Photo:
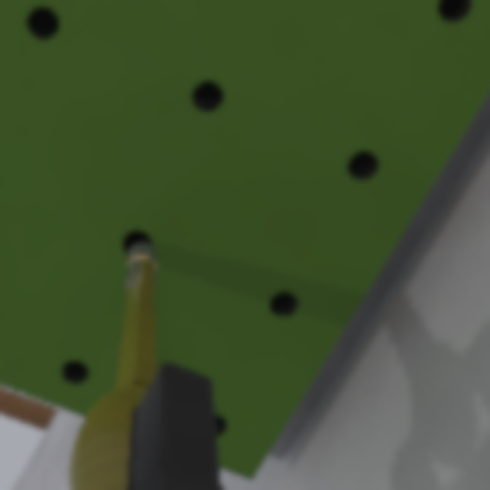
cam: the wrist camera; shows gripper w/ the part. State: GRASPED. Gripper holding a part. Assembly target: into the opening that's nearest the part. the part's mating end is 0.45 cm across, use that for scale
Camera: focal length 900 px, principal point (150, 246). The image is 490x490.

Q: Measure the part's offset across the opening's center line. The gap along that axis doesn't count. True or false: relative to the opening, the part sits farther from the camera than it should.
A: True

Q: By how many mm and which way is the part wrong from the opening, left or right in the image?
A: 1.0 mm right

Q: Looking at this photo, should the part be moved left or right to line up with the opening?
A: It should be moved left.
